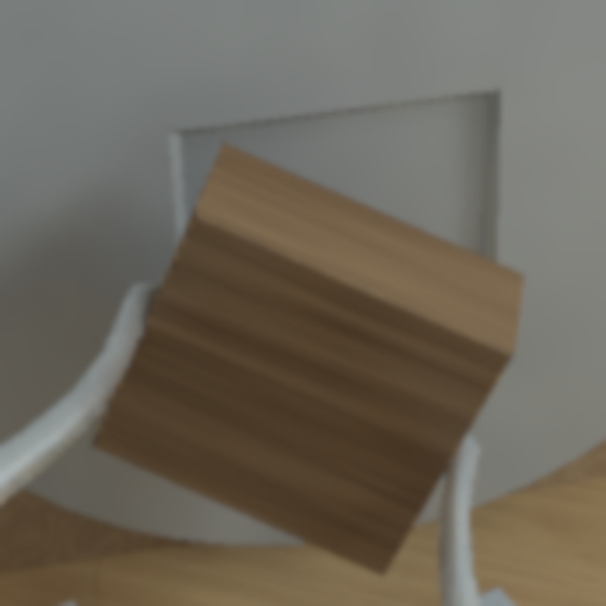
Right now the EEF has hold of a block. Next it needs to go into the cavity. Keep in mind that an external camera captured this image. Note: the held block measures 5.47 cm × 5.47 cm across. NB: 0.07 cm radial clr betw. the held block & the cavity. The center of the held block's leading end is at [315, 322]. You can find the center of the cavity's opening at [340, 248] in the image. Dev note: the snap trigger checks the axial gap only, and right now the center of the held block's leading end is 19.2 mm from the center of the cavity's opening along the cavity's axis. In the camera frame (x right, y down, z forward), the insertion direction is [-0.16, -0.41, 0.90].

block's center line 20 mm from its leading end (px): [294, 398]
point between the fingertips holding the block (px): [304, 364]
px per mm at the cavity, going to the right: 5.4
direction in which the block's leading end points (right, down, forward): [0.21, -0.41, 0.89]
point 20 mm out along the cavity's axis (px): [364, 317]
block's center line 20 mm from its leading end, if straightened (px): [339, 399]
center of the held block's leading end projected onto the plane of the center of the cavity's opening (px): [294, 255]
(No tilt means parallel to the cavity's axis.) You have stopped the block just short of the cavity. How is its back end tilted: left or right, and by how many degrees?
Left, 21°
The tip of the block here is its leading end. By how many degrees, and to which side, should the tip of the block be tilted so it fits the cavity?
21° to the left
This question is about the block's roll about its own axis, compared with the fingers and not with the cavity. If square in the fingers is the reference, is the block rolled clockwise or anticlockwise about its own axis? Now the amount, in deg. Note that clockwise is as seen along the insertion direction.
anticlockwise, 1 deg
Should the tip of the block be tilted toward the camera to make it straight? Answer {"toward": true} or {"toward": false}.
{"toward": true}
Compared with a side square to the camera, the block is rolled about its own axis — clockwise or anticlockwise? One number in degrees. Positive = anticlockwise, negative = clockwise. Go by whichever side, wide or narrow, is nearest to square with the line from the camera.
-9
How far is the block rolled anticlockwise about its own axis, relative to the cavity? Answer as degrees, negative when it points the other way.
-23
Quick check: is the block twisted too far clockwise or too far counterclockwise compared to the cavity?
clockwise
